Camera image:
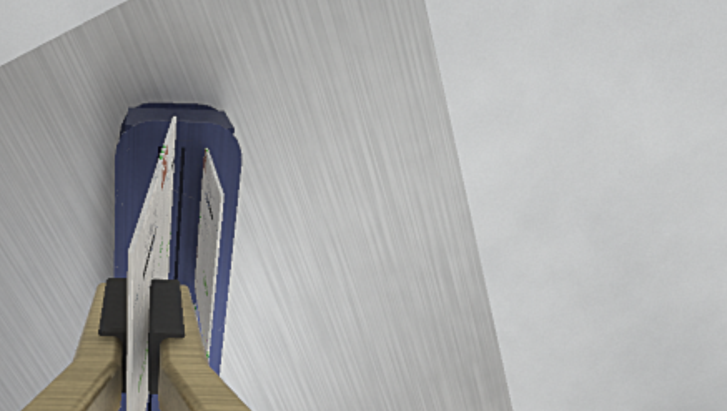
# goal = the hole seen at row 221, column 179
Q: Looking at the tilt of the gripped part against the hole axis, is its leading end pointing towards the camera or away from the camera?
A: towards
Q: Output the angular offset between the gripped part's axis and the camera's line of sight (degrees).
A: 22.3 degrees
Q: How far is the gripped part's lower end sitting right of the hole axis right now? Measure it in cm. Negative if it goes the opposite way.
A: -0.25
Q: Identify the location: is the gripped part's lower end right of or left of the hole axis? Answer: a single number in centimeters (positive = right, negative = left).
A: -0.25
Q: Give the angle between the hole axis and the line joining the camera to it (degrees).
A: 20.7 degrees
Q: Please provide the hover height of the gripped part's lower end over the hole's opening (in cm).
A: 3.57 cm
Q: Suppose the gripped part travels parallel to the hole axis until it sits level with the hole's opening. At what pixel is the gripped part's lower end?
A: (167, 174)
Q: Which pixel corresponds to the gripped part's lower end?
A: (170, 208)
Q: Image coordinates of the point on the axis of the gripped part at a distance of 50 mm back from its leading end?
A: (151, 290)
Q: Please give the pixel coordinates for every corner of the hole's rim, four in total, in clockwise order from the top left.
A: (181, 149), (185, 150), (177, 285), (173, 285)
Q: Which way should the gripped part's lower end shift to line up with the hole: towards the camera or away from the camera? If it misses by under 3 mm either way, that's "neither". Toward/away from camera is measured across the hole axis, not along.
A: away
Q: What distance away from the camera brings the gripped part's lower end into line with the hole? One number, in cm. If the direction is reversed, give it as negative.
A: 1.80
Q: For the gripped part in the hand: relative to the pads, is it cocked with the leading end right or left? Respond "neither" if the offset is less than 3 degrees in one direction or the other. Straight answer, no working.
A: right
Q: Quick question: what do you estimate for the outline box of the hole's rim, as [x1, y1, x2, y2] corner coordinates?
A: [173, 149, 185, 285]
